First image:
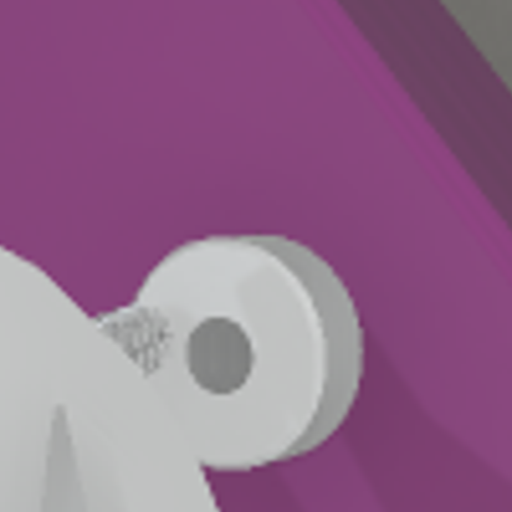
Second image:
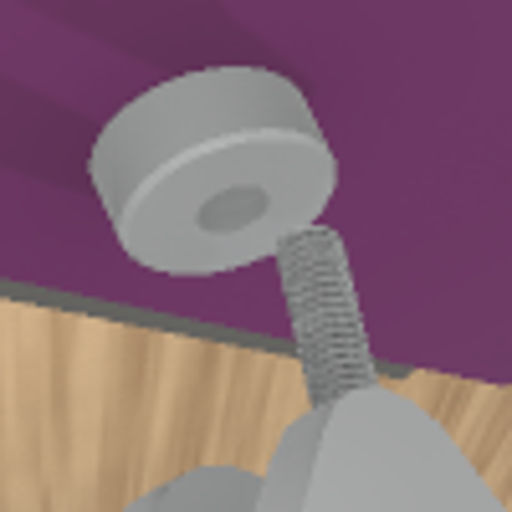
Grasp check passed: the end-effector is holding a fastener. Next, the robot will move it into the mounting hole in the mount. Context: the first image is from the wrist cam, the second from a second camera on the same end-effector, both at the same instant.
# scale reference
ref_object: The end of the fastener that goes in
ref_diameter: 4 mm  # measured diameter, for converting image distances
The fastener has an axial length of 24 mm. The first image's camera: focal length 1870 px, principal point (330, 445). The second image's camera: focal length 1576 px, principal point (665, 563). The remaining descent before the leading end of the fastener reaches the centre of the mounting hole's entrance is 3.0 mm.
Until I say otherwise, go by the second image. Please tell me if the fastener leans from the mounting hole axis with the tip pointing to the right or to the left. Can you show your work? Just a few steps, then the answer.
Tip at (308, 244)
10 mm back along its center line: (344, 392)
If it were straight, that would be at (378, 388)
The difference has a component of 32.9 px to the left
At about 18.07 px/mm, that's 32.9 / 18.07 = 1.8 mm
Its rear end leans asin(1.8 / 10) = 10° that way, so its tip points to the right
=> right
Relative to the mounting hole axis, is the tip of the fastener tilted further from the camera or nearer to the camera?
further
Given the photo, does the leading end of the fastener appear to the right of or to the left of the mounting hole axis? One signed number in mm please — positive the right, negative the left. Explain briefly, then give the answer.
Tip at (308, 244), mounting hole at (233, 210)
Gap along the axis ≈ 3.0 mm
Pushed straight in, it lands at (287, 202)
Its miss has a component of 52.5 px to the right
Scale that way ≈ 17.54 px/mm
Offset = 52.5 / 17.54 = 3.0 mm
=> 3.0
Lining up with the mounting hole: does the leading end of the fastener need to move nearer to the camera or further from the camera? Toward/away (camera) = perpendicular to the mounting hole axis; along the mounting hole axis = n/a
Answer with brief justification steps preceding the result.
The second image: tip at (308, 244), mounting hole at (233, 210)
The first image: tip at (139, 339), mounting hole at (219, 355)
Let g be the gap along the axis, d the offset away from the second image's camera, and s the offset to the right in the second image
s ≈ 3.0 mm
In the second image it looks 3.3 mm out along the axis: 0.85 g + 0.53 d - 0.01 s = 3.3
In the first image it looks -1.6 mm across the axis (down is positive): -1.0 d - 0.04 s = -1.6
Solving: g = 3.0 mm, d = 1.5 mm
=> nearer
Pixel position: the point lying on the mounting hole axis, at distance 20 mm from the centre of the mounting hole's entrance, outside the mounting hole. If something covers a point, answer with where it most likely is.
(375, 508)
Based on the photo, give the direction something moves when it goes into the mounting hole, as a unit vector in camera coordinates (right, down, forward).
[-0.45, -0.86, 0.25]
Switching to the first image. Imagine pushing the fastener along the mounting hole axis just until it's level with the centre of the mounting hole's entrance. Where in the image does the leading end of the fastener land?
(169, 334)
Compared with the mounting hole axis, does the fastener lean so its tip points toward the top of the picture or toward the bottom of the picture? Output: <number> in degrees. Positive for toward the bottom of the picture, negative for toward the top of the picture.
-6
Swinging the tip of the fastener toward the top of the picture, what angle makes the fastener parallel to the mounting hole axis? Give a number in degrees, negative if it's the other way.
-6
